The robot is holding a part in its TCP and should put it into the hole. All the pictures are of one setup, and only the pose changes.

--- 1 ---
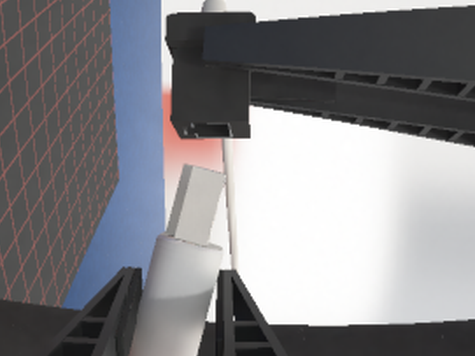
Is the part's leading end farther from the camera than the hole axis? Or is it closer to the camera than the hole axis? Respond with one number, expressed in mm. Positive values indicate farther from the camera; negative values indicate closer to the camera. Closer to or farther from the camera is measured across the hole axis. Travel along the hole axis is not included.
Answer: -4.7
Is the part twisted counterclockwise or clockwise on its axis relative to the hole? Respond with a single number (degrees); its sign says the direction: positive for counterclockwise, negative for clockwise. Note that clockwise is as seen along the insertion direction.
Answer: -4
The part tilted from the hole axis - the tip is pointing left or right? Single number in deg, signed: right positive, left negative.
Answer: 14
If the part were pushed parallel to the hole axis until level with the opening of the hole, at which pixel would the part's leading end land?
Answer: (211, 125)
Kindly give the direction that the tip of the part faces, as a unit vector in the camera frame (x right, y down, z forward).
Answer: [0.25, -0.96, 0.11]
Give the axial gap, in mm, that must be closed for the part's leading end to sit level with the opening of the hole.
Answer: 9.6 mm

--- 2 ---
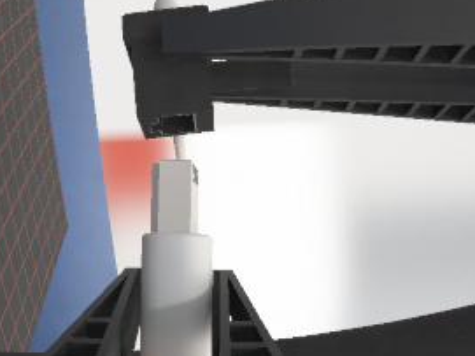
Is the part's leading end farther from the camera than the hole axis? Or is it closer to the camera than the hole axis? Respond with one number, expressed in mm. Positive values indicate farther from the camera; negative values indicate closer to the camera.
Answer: -1.6
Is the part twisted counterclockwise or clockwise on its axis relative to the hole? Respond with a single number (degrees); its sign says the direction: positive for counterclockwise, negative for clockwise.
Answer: 6
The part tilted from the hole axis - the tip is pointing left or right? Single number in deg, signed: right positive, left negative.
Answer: 7
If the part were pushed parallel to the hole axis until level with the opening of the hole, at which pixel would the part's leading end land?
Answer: (175, 122)
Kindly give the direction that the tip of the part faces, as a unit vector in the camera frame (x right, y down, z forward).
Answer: [0.01, -0.97, 0.25]
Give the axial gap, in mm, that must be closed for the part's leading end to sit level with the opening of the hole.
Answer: 9.5 mm

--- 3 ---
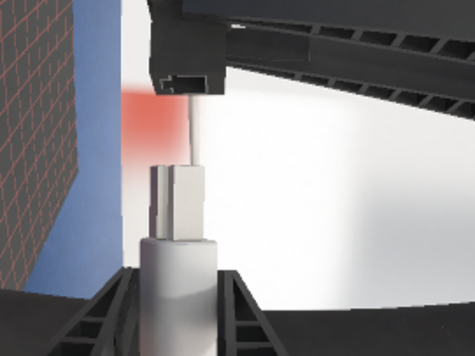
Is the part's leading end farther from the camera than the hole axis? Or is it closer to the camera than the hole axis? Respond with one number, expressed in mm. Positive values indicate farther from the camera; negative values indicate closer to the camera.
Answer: -4.0
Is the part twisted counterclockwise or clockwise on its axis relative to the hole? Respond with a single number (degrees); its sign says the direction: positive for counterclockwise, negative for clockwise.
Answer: -25
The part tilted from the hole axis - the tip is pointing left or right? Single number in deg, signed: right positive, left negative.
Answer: 0
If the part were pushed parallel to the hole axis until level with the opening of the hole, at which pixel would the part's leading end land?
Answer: (181, 78)
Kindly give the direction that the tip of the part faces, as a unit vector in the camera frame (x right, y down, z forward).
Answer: [0.01, -0.99, 0.12]
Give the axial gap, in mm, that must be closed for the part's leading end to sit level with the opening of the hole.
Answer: 19.0 mm

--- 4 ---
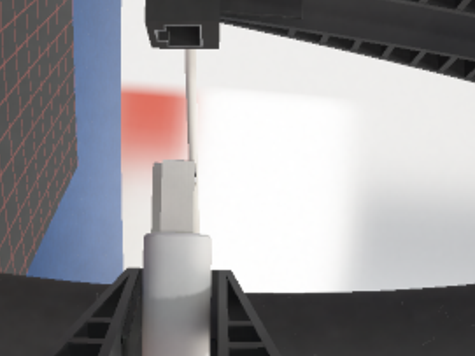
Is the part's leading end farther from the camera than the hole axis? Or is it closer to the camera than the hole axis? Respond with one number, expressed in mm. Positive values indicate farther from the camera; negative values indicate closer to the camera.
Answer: 0.0
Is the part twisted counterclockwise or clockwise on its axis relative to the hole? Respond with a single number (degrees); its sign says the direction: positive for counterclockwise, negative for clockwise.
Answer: 0
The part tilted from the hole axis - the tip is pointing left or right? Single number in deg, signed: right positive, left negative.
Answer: 0
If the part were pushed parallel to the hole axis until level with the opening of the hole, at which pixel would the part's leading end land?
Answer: (183, 35)
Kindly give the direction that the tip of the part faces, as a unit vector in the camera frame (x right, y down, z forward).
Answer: [0.01, -0.97, 0.25]
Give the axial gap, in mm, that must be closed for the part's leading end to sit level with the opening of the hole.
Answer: 29.3 mm

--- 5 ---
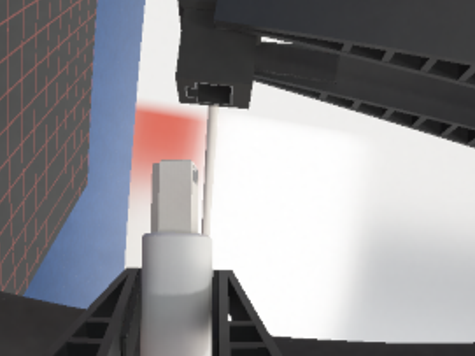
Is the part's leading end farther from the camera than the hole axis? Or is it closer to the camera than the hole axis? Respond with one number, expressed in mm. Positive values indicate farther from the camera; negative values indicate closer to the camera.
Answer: 1.0
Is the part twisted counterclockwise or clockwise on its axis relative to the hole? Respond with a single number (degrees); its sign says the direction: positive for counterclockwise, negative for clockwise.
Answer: 5
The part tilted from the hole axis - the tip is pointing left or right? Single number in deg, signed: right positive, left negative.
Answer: -5
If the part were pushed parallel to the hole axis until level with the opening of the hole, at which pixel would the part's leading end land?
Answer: (188, 92)
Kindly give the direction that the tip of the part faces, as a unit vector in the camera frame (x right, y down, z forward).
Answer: [0.01, -0.97, 0.25]
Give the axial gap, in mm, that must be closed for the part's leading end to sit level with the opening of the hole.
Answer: 16.2 mm

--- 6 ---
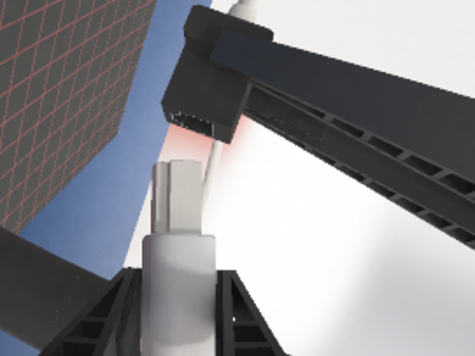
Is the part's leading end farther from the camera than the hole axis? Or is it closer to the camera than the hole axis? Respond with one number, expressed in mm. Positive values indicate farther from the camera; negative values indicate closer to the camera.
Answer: -5.4
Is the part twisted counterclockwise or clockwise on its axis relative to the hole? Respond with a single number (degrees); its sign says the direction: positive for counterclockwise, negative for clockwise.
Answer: -18
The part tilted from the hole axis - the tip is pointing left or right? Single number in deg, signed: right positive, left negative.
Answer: -20
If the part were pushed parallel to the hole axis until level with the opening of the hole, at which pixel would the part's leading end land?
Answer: (197, 119)
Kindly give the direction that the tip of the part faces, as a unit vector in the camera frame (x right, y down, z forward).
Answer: [0.01, -0.97, 0.25]
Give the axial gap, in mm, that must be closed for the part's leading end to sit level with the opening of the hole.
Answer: 10.6 mm

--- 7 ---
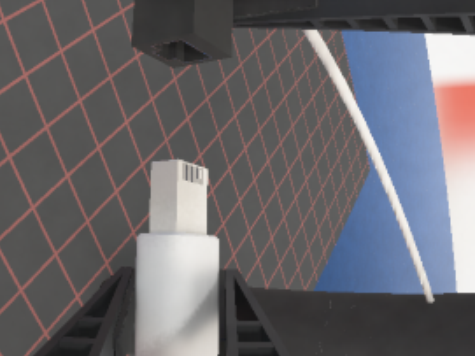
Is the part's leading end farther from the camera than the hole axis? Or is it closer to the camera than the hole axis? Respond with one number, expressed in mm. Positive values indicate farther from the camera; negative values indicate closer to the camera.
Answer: 0.1
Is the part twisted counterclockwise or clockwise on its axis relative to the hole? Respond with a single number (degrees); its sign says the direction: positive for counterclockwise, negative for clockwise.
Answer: 0
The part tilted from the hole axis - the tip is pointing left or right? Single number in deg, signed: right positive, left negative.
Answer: 0
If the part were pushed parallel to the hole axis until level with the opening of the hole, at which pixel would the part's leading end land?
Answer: (183, 52)
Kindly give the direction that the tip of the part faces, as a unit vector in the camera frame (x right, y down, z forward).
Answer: [0.01, -0.97, 0.25]
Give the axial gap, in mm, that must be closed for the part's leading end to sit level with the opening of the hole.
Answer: 25.4 mm

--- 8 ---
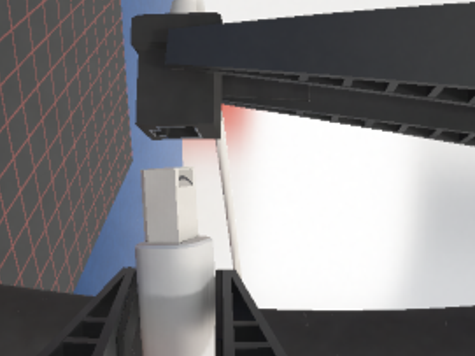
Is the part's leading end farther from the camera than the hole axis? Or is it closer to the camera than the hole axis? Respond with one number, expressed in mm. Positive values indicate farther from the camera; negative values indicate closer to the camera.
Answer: -5.1
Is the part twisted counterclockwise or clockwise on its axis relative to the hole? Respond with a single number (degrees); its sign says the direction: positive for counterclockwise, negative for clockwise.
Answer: 12
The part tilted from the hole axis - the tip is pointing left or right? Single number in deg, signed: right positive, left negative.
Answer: -4
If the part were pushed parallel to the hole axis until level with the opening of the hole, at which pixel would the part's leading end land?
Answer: (170, 127)
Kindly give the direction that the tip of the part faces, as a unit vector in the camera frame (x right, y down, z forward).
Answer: [-0.06, -1.00, 0.07]
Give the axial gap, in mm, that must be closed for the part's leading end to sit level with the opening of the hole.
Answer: 8.4 mm
